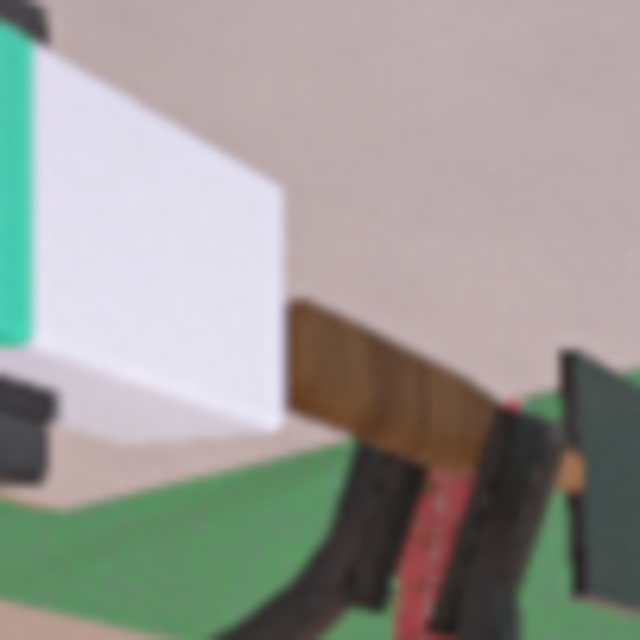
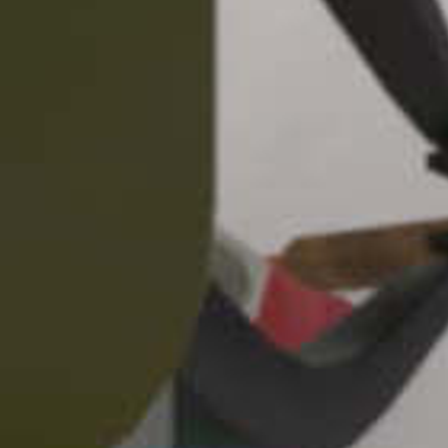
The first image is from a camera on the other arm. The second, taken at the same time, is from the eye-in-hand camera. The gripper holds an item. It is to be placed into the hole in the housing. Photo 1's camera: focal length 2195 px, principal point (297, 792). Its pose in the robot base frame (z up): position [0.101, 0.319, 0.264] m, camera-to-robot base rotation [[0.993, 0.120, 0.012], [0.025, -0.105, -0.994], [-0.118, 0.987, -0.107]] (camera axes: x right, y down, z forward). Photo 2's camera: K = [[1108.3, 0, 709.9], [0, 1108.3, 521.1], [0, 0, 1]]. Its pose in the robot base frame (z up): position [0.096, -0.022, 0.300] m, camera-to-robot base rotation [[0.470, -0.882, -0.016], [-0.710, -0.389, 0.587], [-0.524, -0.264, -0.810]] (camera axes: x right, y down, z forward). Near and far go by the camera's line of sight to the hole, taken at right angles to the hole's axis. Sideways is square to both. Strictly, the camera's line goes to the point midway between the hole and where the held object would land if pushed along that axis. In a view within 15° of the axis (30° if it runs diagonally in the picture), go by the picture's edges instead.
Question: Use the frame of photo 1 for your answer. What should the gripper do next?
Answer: Roll the item 3° counterclockwise, as seen from its tail end. Then push it straight in.

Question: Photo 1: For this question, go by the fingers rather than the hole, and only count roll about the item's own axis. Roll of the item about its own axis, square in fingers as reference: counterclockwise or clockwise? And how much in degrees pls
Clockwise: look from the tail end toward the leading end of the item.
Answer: 22° clockwise

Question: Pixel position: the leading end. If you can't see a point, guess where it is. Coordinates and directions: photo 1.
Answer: (279, 348)

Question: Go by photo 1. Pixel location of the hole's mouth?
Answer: (195, 314)

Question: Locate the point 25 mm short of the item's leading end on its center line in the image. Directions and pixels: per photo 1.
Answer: (391, 395)

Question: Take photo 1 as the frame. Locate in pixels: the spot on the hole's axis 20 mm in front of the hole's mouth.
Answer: (302, 360)

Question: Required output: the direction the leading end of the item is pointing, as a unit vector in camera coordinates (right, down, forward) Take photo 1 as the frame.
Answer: [-0.42, 0.00, -0.91]

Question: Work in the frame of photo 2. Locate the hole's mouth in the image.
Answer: (214, 273)

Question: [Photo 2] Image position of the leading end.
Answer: (292, 267)

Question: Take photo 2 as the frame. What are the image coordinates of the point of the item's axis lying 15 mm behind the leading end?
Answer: (370, 258)

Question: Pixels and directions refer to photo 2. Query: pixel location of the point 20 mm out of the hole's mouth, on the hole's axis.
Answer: (311, 262)

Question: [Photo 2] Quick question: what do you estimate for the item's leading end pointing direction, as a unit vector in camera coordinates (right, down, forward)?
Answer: [-0.91, -0.01, 0.41]

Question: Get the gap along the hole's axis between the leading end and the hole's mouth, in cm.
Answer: 1.60

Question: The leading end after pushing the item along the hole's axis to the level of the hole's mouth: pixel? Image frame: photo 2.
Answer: (216, 276)

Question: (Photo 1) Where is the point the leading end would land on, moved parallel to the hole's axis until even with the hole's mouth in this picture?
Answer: (191, 310)

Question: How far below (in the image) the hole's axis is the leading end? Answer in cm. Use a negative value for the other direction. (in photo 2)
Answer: +0.05
